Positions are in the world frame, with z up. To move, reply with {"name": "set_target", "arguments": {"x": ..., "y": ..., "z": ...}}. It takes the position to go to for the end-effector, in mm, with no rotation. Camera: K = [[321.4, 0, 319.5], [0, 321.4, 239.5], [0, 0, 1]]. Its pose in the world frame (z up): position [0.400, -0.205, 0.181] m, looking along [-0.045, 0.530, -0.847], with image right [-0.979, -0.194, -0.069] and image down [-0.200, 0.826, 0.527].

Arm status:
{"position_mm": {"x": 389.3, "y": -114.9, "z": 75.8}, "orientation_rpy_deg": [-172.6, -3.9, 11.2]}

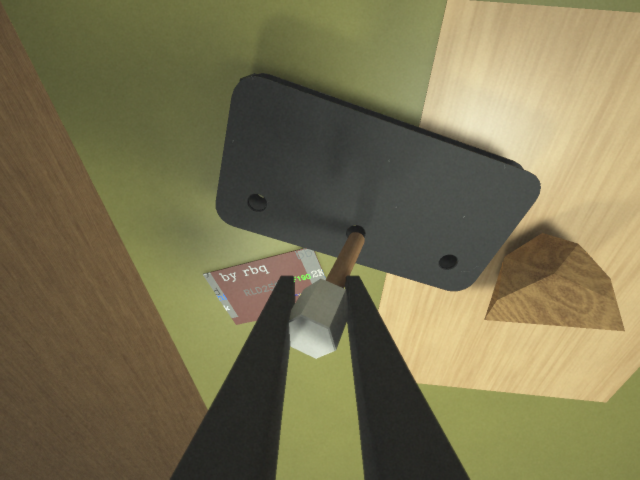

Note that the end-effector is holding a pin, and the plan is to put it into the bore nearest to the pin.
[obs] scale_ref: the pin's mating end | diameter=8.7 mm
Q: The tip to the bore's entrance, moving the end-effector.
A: {"name": "set_target", "arguments": {"x": 389.0, "y": -113.4, "z": 67.1}}

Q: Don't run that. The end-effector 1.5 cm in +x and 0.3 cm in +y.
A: {"name": "set_target", "arguments": {"x": 404.3, "y": -111.9, "z": 75.8}}
